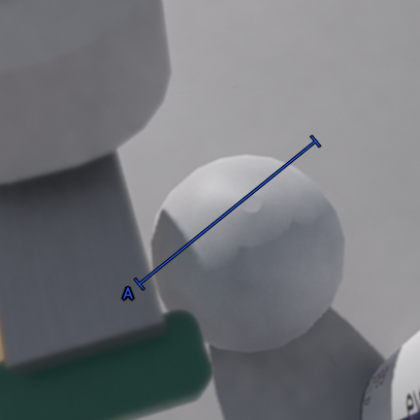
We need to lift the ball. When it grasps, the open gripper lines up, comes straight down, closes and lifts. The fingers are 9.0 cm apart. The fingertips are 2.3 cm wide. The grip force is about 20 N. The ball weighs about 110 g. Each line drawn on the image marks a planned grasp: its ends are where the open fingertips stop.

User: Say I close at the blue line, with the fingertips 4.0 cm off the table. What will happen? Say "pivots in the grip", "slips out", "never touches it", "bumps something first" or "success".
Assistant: success
